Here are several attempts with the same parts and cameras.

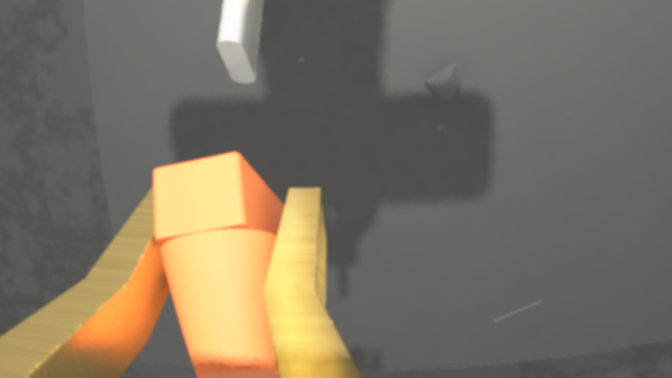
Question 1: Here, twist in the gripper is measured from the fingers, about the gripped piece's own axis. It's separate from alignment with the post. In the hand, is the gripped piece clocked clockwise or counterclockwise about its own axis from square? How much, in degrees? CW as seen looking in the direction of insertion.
6.7 degrees counterclockwise
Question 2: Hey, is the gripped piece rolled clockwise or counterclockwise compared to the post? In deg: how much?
6.5 degrees counterclockwise
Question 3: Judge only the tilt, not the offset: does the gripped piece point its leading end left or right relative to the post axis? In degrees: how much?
8.4 degrees left
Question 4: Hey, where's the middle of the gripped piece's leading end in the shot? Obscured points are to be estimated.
[223, 190]
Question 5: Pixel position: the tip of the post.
[236, 62]
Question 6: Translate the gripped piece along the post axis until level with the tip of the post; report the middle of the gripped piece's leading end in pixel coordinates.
[236, 62]

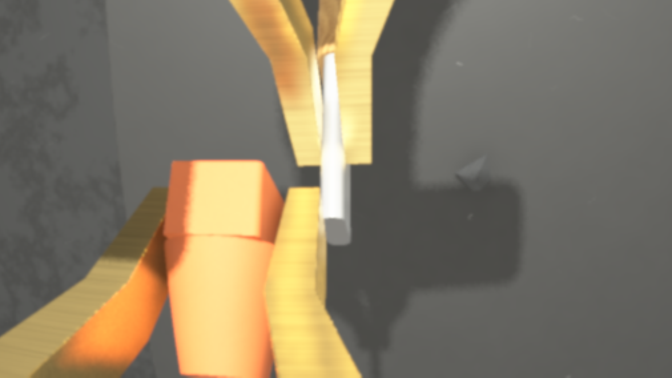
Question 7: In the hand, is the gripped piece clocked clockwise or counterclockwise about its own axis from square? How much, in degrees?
0.0 degrees
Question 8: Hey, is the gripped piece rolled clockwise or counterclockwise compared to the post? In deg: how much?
0.5 degrees clockwise
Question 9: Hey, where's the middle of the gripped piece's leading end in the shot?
[235, 190]
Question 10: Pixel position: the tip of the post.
[335, 231]
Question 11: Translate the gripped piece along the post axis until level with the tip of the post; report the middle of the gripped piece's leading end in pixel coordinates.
[236, 182]

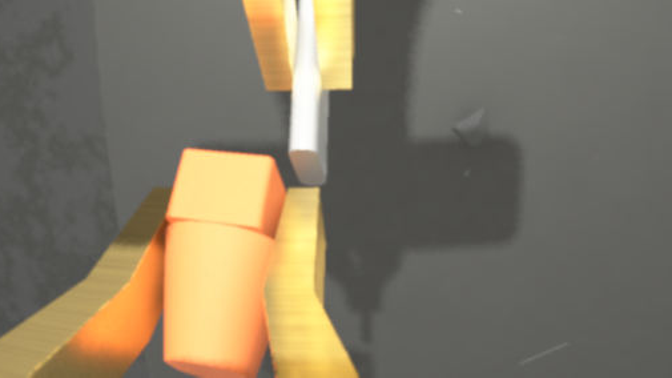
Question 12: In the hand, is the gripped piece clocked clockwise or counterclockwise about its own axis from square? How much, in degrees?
0.2 degrees clockwise
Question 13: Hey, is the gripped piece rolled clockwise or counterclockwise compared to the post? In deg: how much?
0.1 degrees clockwise
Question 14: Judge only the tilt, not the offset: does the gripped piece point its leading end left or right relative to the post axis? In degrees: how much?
6.5 degrees right
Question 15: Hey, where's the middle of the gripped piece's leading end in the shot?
[244, 189]
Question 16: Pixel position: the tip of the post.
[308, 168]
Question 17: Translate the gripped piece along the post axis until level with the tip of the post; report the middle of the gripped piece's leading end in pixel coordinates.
[246, 168]

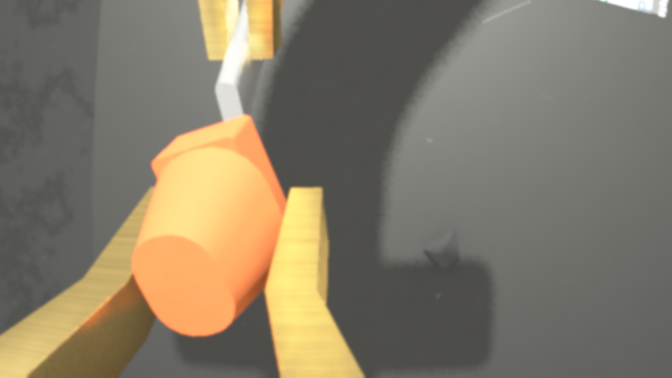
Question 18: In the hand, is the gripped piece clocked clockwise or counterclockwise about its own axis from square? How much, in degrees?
17.4 degrees counterclockwise
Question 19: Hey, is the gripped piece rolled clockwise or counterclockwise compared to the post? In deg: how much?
18.0 degrees counterclockwise
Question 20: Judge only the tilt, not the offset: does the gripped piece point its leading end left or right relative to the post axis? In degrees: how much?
9.7 degrees right
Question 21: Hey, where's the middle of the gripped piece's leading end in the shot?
[240, 192]
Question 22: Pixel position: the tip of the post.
[231, 110]
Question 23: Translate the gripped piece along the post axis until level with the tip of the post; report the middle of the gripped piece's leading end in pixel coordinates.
[262, 90]

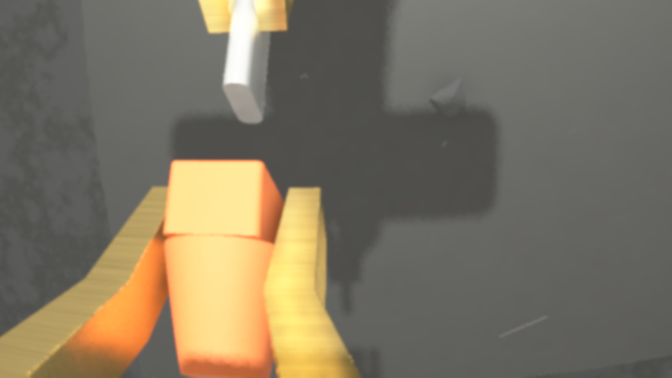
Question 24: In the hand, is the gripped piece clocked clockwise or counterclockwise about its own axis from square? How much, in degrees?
0.0 degrees
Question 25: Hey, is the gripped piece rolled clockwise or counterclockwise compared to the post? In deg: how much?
0.0 degrees
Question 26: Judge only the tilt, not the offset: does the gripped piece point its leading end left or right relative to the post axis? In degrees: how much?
0.0 degrees
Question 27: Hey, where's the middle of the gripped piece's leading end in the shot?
[235, 190]
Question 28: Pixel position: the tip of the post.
[243, 104]
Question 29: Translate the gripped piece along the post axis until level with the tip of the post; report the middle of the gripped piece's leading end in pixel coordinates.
[243, 104]

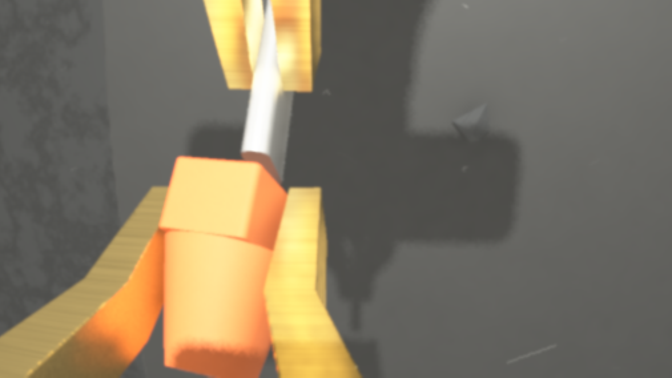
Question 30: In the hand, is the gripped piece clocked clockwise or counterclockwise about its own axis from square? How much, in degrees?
9.2 degrees counterclockwise
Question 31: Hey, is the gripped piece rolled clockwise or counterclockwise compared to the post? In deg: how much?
9.2 degrees counterclockwise
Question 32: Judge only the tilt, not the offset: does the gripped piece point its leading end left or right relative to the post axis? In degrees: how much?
4.1 degrees right
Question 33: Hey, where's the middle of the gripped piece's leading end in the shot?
[247, 190]
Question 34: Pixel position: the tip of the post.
[262, 168]
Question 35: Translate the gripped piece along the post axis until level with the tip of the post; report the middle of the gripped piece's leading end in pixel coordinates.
[250, 167]
